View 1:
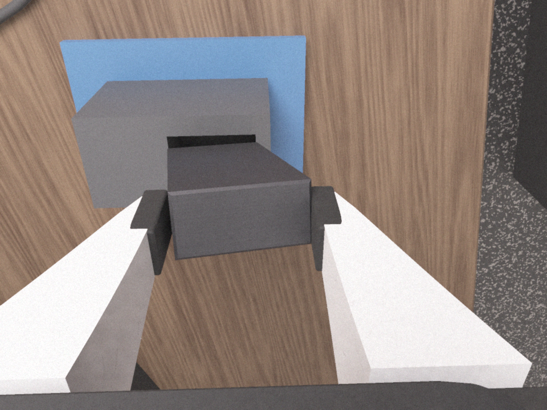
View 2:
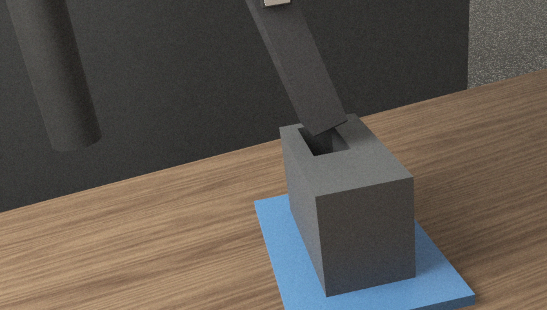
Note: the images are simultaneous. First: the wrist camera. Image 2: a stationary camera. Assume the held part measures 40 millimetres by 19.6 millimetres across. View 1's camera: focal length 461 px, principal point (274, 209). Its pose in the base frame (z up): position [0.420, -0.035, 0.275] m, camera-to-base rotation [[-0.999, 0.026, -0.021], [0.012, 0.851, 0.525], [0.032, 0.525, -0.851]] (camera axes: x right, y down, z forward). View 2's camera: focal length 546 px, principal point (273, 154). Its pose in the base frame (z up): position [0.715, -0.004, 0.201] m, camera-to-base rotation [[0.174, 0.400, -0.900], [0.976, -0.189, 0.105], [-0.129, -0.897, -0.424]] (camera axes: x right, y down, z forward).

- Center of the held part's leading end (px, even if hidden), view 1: (214, 166)
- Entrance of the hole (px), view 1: (212, 155)
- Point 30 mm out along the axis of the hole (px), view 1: (207, 186)
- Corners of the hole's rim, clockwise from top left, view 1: (166, 136), (255, 134), (257, 173), (172, 175)
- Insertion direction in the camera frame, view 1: [-0.03, -0.52, 0.85]
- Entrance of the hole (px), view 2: (322, 138)
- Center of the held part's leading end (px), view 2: (323, 122)
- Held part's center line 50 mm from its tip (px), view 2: (286, 38)
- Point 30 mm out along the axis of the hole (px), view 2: (317, 86)
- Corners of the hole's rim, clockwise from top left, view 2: (297, 128), (330, 122), (351, 148), (313, 156)
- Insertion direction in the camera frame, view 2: [0.13, 0.90, 0.42]
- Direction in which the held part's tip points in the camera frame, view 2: [0.42, 0.87, 0.25]
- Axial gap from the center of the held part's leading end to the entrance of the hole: 0.0083 m
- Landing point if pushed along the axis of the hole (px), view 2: (324, 136)
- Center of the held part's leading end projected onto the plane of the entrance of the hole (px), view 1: (215, 158)
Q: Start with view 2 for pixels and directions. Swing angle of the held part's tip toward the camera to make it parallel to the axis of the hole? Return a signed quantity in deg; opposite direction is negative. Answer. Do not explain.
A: -8
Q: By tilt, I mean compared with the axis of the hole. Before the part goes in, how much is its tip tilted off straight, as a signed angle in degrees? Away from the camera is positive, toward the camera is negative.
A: -8°
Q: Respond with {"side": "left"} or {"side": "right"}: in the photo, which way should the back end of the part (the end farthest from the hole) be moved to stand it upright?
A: {"side": "right"}
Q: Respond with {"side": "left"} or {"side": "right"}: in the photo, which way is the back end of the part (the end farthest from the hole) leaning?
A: {"side": "left"}
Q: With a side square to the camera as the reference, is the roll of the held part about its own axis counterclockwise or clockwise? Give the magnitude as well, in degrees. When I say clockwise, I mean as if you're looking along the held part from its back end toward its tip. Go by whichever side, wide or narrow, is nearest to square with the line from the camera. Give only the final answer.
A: Counterclockwise, 7°
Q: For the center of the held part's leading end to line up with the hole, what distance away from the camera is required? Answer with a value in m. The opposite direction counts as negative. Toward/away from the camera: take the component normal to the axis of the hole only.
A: -0.0015
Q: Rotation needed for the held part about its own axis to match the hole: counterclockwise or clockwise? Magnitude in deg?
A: 0°
